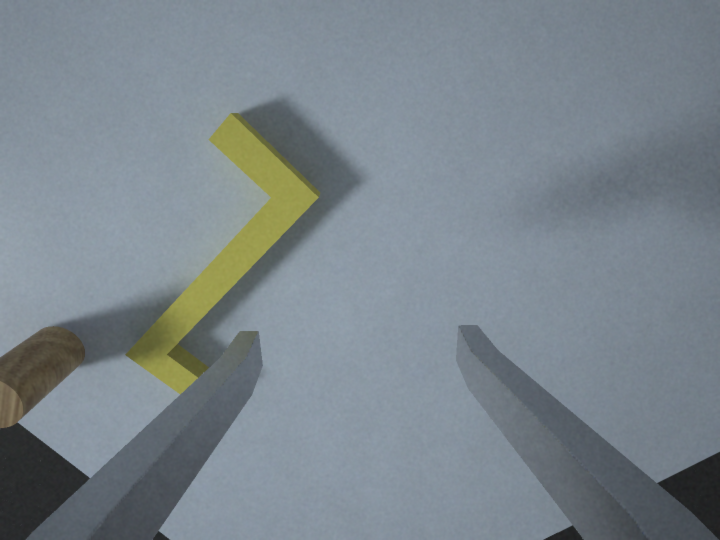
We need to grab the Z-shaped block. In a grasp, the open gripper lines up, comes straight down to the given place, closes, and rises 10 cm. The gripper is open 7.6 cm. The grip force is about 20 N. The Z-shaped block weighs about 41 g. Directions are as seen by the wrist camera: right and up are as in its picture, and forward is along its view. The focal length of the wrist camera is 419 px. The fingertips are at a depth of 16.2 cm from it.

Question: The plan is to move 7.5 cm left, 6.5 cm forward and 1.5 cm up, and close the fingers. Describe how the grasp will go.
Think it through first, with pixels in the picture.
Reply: Open fingertips: (151, 298) and (291, 294)
Their height above the table: 0.7 cm
Way in: clear.
The fingers overlap it by 0.6 cm from their tips.
Width at the pads: 3.4 cm
Once gripped, the pads press on it head-on.
Weight: about 41 g
Center of mass: (219, 276), 1.6 cm horizontally from the middle of where it's gripped
The pads can hold that.
Answer: It's held firmly, and lifts cleanly.
